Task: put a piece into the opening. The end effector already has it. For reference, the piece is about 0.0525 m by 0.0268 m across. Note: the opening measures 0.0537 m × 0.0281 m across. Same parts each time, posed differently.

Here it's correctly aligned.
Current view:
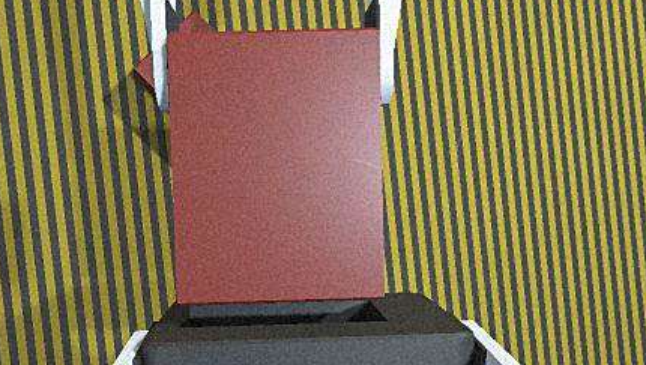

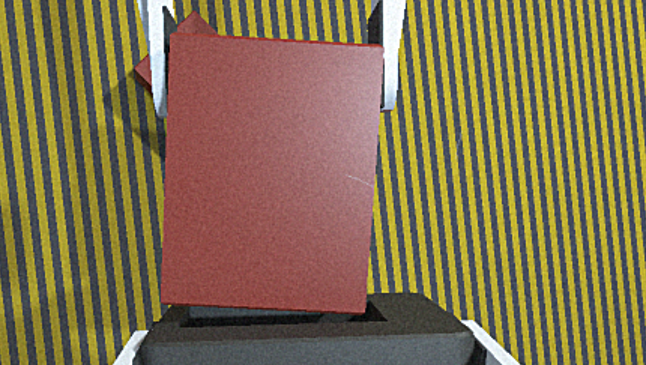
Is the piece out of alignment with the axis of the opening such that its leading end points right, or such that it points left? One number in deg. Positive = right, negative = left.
-4.8

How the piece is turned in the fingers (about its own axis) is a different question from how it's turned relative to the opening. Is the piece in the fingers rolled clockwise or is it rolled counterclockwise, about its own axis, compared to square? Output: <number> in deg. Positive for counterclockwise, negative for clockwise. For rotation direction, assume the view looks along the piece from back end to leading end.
-0.1

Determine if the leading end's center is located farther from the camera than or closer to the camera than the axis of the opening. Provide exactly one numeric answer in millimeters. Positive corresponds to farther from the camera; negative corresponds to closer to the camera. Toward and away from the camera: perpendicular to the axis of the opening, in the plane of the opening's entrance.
2
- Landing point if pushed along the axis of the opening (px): [263, 311]

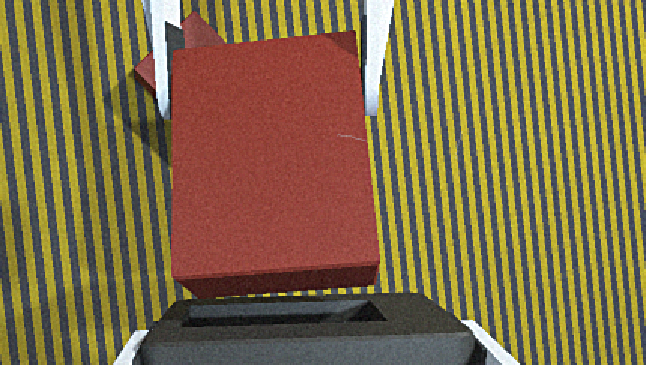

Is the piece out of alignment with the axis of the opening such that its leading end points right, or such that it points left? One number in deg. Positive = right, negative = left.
1.4

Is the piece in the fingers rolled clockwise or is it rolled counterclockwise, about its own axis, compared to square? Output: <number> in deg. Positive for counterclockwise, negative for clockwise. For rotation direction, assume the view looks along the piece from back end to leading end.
-1.1

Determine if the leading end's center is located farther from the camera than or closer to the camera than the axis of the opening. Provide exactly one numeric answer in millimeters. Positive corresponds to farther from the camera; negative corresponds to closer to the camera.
-3
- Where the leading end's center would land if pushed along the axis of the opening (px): [281, 315]

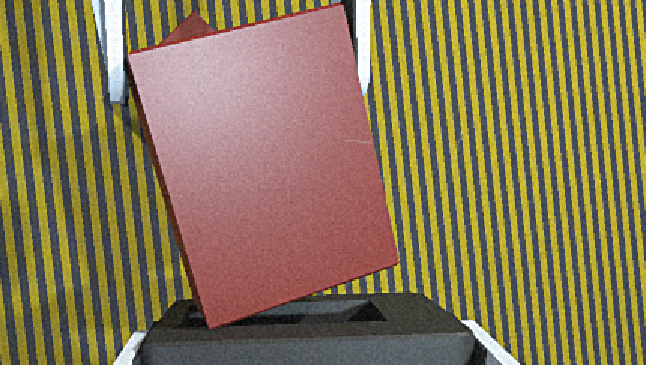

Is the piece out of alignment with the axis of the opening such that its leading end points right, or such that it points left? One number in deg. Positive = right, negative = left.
12.6

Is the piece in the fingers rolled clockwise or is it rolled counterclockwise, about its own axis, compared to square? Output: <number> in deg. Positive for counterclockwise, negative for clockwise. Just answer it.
0.7

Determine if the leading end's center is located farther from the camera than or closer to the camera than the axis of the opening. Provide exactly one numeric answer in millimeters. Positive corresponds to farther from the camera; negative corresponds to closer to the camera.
0
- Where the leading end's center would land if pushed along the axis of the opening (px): [293, 312]

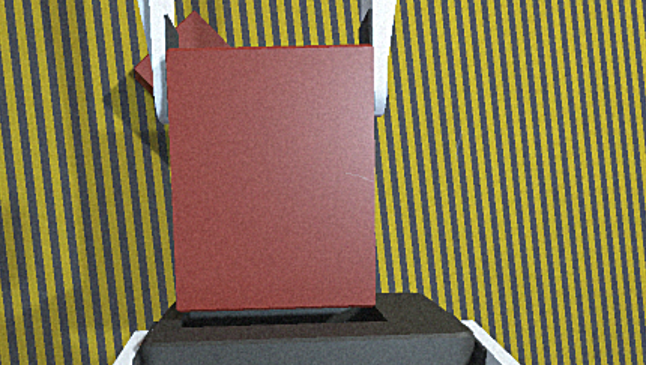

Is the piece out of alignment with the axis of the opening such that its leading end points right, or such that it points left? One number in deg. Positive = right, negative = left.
-0.2

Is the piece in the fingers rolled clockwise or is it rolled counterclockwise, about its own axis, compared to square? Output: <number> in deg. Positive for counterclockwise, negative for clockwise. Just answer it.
0.0

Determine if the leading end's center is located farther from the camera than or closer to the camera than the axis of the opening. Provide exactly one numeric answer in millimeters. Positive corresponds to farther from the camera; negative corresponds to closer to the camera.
7
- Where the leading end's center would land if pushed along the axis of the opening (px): [276, 308]

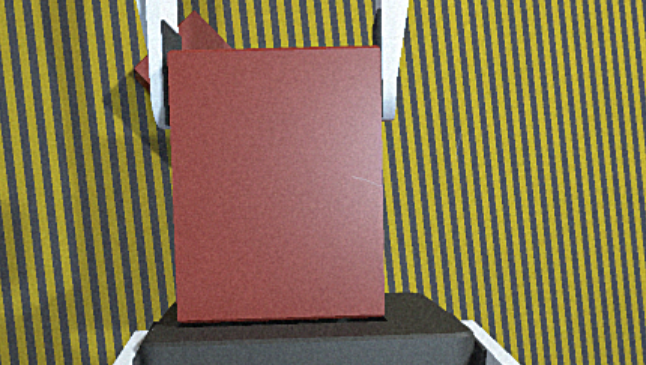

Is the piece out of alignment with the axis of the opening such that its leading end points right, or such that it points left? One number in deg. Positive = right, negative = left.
-0.1

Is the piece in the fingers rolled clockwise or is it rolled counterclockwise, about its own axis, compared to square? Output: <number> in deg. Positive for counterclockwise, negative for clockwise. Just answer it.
5.5

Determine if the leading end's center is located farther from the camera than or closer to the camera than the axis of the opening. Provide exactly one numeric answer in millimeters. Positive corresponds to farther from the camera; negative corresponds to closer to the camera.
0
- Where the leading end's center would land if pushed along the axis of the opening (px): [280, 313]

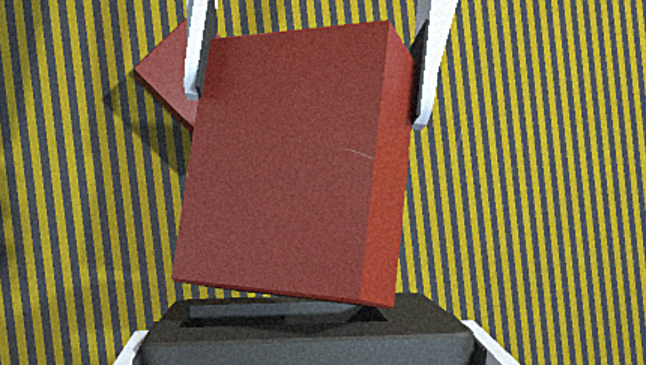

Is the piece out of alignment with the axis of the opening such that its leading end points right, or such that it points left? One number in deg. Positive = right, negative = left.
-8.9

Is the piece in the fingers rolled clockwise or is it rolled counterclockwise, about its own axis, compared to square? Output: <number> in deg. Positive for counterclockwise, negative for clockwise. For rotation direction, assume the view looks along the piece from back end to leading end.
-28.3

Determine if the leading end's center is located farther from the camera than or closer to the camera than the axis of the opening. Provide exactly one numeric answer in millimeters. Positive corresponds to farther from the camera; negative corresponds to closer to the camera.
-8
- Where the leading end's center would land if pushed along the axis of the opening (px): [282, 318]

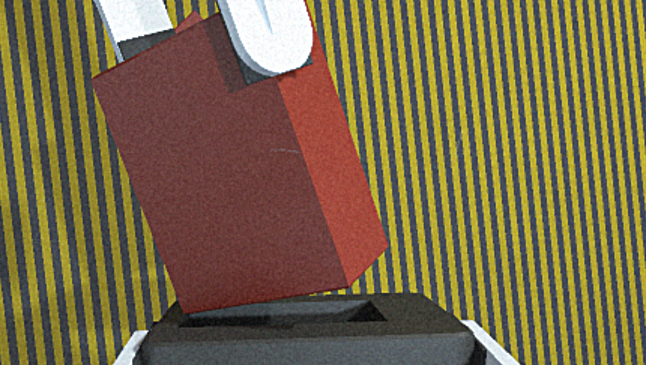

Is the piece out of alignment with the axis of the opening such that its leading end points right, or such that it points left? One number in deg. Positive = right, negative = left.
18.1

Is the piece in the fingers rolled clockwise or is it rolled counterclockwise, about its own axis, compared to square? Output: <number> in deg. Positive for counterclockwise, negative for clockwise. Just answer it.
25.8

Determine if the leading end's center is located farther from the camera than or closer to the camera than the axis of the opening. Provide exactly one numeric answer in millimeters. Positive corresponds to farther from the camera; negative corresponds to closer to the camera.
-2
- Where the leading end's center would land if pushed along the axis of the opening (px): [285, 314]
